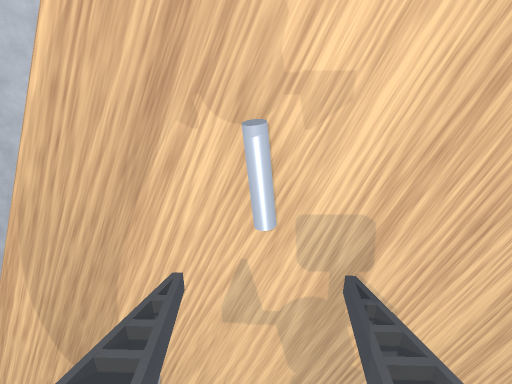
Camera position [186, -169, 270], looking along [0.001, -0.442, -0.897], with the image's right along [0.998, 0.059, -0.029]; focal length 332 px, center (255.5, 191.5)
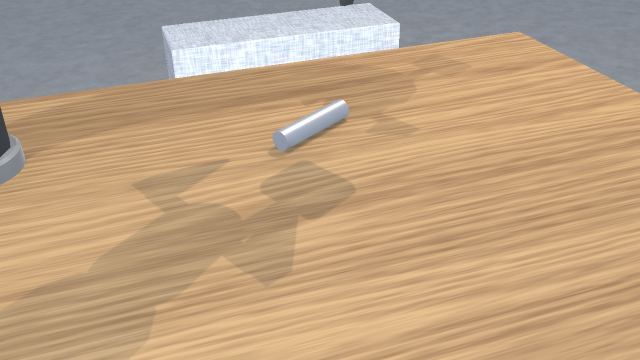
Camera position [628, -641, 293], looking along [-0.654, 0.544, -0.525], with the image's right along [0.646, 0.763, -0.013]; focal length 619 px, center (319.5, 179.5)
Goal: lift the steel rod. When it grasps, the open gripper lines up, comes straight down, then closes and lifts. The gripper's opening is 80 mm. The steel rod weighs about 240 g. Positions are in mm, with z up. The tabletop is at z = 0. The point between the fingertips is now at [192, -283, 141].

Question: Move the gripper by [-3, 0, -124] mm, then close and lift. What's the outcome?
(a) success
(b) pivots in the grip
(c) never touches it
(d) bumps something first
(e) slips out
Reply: e
